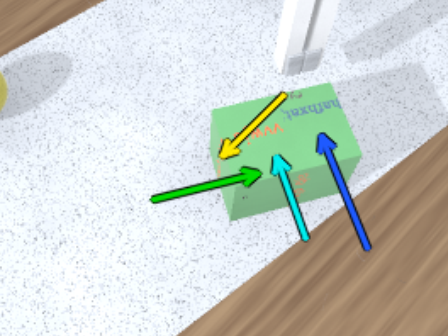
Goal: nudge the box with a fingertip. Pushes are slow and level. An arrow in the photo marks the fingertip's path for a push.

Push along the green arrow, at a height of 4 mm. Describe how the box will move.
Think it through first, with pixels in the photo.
The push goes from (153, 199) to (257, 173).
In the photo, it goes mostly right.
The center of mass is at (279, 152). Projected to the push's height, it's at (275, 168).
The push's line passes through the center of mass.
Pushing right, through the center of mass, slides it with almost no turn.
Answer: It slides along with almost no turn.
